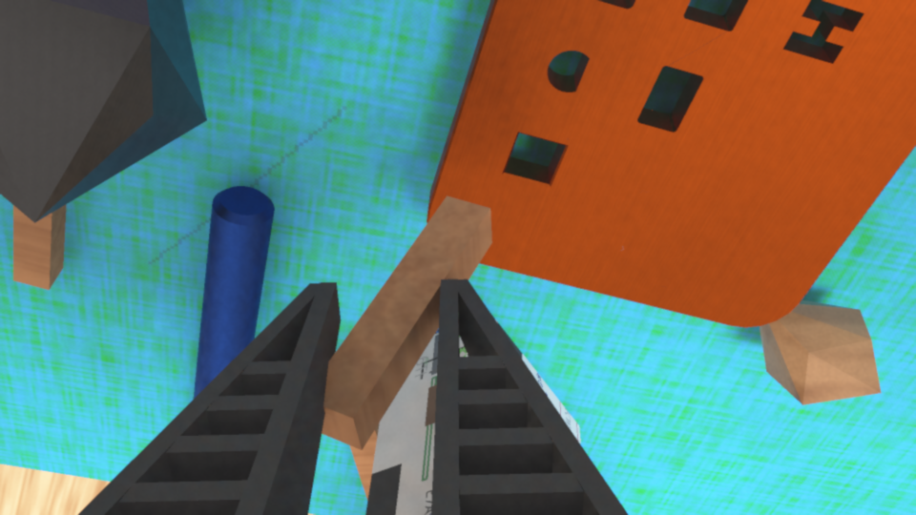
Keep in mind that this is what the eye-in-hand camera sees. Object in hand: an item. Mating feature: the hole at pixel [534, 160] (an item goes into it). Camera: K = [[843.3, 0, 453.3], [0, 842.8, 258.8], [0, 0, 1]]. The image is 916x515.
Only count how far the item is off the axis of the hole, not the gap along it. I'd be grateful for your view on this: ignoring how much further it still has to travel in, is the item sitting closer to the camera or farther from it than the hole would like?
farther

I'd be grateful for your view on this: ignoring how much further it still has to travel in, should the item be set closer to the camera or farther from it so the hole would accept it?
closer

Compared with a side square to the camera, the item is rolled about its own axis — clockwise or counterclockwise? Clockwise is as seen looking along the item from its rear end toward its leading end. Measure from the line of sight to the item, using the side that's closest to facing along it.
counterclockwise

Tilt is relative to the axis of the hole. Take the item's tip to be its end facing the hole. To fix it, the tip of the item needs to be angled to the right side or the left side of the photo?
It needs to be angled to the left side.

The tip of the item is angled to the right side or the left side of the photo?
It is angled to the right side.

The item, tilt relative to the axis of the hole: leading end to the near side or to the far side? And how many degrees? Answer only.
8° to the near side

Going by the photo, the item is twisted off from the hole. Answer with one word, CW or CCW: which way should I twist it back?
CW

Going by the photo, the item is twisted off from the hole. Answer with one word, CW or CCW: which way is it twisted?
CCW
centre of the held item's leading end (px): [469, 219]
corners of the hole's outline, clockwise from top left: [519, 133], [566, 146], [549, 185], [504, 173]
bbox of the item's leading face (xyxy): [446, 196, 492, 242]
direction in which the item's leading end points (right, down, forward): [0.44, -0.67, 0.60]
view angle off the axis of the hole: 33°
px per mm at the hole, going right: 6.2
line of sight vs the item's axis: 50°
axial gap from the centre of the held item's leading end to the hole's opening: 14 mm
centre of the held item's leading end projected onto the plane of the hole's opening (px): [472, 168]
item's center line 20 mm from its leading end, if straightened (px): [464, 309]
